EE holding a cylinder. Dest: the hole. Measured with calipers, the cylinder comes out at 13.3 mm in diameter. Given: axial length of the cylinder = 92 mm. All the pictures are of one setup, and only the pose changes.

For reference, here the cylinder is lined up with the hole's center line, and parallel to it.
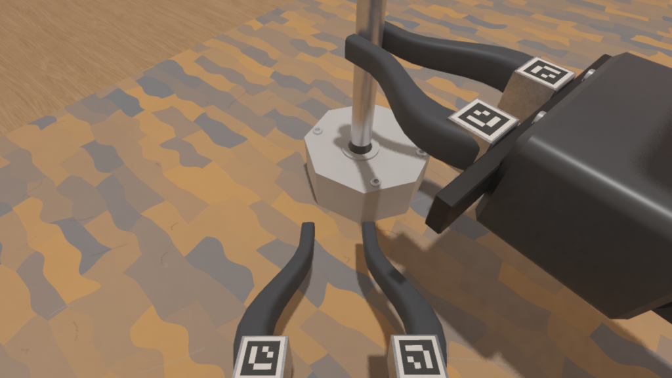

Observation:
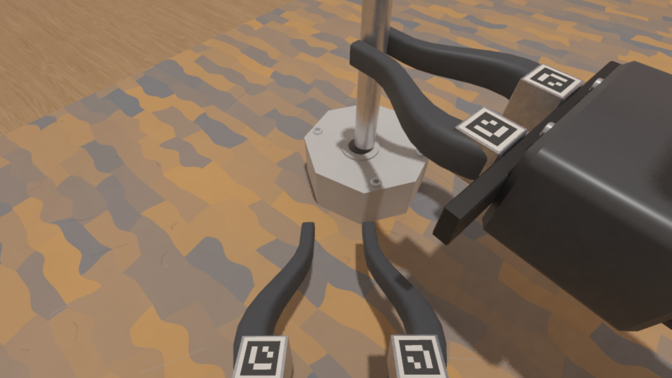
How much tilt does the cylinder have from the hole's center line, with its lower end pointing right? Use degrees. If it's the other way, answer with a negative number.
0.0
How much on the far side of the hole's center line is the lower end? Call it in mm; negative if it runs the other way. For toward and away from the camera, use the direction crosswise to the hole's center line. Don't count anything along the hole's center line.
-0.8

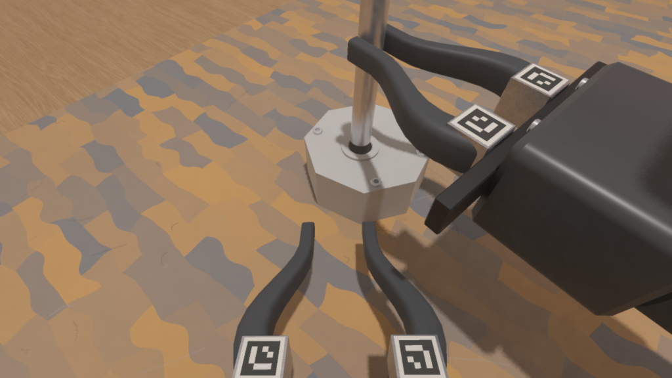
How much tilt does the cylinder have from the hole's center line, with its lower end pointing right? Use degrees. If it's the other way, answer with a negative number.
-1.2
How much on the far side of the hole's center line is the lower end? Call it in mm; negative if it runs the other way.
2.6

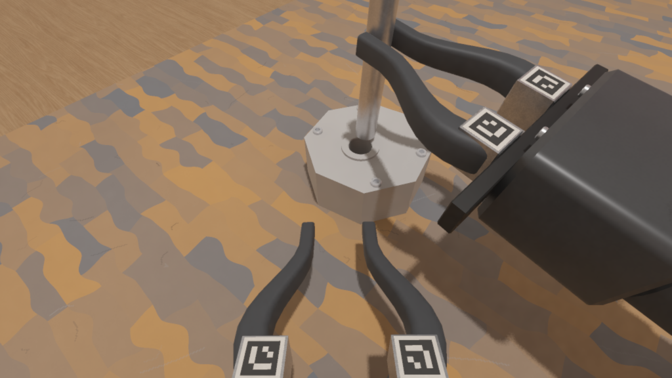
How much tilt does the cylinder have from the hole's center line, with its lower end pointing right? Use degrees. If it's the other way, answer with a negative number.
-2.1
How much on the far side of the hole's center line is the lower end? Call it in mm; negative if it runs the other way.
7.4

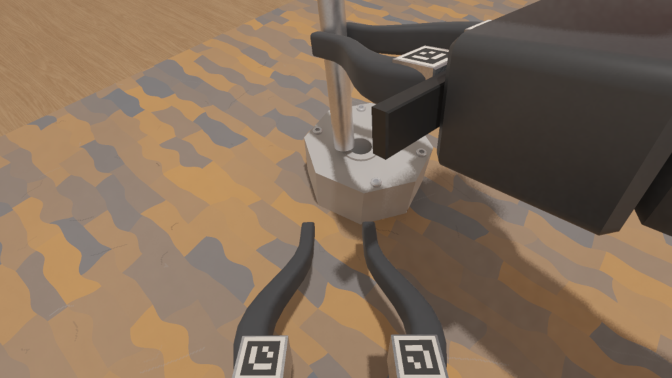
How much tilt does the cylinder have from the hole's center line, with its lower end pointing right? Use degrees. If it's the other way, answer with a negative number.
6.3
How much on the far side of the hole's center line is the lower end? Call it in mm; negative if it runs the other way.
-4.1

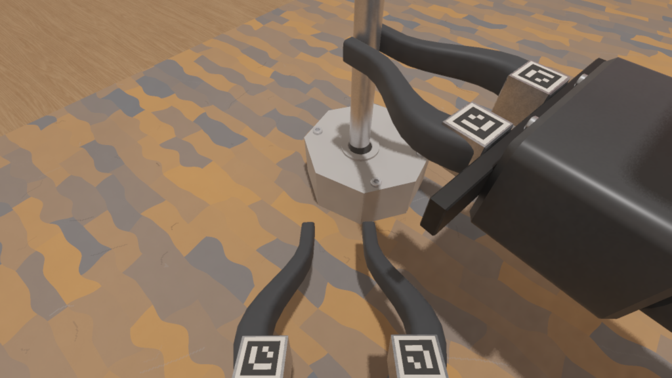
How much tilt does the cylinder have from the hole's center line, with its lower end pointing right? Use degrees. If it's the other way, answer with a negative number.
0.1
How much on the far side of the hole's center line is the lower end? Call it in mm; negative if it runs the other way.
0.3

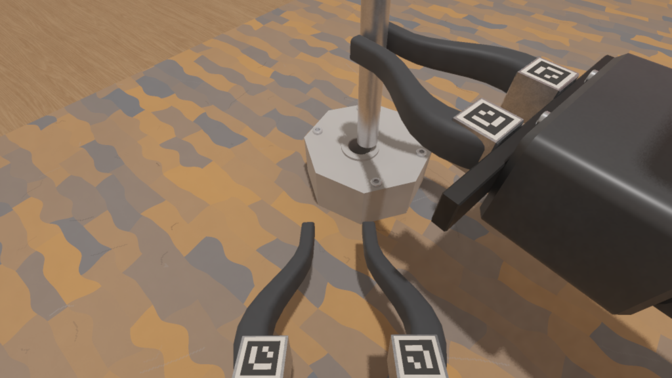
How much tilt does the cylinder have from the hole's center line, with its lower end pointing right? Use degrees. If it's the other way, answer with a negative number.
1.7
